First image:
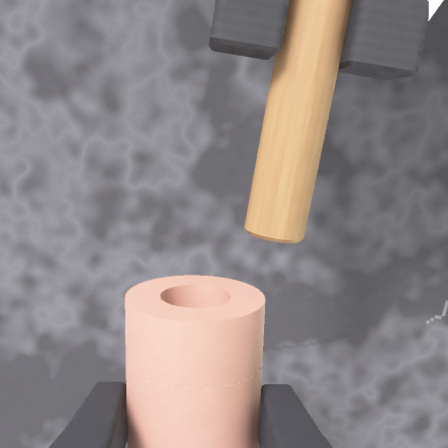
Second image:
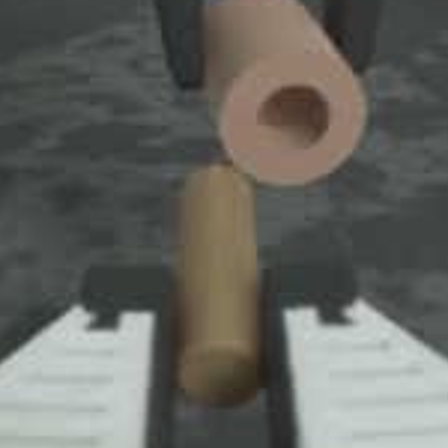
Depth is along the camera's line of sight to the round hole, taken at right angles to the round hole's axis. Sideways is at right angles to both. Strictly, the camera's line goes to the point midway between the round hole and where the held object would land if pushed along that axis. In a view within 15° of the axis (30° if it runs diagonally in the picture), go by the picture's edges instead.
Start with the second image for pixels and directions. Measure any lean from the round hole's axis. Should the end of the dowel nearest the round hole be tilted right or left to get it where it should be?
left
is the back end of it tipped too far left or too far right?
left
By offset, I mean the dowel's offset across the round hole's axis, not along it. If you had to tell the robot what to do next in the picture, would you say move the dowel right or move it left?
I'd say move it right.
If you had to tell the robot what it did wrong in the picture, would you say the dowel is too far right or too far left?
I'd say it's too far left.
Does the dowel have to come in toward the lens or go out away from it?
in
